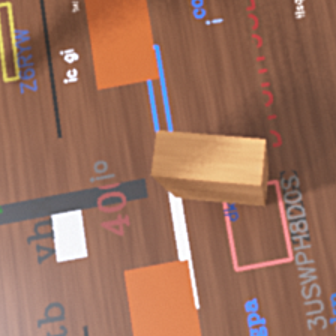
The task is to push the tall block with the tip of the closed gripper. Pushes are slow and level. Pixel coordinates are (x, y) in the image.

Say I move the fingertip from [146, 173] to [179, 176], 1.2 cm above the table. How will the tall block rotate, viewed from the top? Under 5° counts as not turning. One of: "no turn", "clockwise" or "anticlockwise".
no turn

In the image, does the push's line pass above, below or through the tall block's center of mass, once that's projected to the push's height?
Through it

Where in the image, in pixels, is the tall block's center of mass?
[216, 171]

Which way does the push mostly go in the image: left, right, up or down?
right
